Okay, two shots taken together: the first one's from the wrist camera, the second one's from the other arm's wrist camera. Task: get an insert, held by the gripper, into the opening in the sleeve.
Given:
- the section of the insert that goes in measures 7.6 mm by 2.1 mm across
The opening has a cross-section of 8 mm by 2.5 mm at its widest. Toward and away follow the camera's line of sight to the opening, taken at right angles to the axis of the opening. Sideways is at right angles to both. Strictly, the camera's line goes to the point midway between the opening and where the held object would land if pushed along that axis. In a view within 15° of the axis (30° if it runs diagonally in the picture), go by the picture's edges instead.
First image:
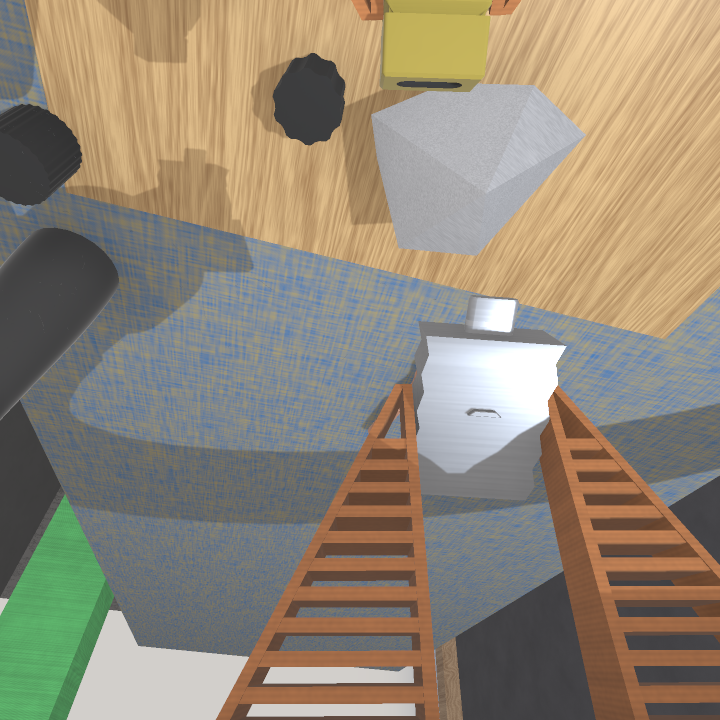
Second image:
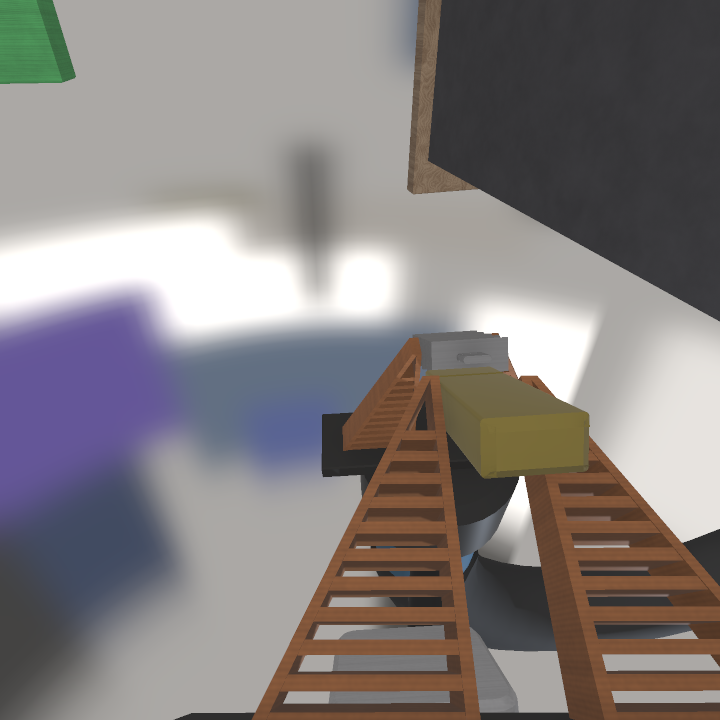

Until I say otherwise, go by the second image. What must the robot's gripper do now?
Swing the insert's tail end 2° further from the camera, pivoting on its tip. Move the insert 7.2 mm toward the bottom of the picture and 9.7 mm nearer to the camera. Then slide it straight in.
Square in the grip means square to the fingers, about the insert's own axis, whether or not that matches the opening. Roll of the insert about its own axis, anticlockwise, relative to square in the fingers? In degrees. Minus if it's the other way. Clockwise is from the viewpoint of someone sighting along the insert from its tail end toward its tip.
0
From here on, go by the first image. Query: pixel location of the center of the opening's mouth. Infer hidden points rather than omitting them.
[429, 84]
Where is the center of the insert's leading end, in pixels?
[494, 297]
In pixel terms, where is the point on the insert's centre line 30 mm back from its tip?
[464, 469]
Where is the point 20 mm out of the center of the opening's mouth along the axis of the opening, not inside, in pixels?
[418, 242]
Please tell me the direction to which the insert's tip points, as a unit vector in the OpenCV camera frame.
[0.08, -0.95, -0.32]
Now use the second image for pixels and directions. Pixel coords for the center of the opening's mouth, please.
[458, 386]
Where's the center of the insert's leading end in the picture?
[477, 359]
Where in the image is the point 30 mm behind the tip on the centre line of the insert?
[444, 346]
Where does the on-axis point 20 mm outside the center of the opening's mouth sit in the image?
[436, 369]
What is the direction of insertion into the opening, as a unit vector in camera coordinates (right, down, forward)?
[0.04, 0.14, -0.99]
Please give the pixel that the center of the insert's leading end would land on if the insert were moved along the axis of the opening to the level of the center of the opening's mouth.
[521, 379]
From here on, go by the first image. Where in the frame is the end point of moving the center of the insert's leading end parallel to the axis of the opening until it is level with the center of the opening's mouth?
[519, 88]
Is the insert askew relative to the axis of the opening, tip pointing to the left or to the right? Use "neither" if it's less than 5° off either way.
neither
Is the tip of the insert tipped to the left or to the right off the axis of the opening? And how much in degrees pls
right, 3°
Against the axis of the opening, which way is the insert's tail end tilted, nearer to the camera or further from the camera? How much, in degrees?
nearer, 1°
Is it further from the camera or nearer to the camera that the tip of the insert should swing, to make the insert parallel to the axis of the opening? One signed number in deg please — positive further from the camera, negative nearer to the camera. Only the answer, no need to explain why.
-1
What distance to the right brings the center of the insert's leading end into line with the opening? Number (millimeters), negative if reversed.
-11.6
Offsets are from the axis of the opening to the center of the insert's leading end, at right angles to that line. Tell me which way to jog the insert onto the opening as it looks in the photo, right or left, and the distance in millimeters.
Left, 11.6 millimeters
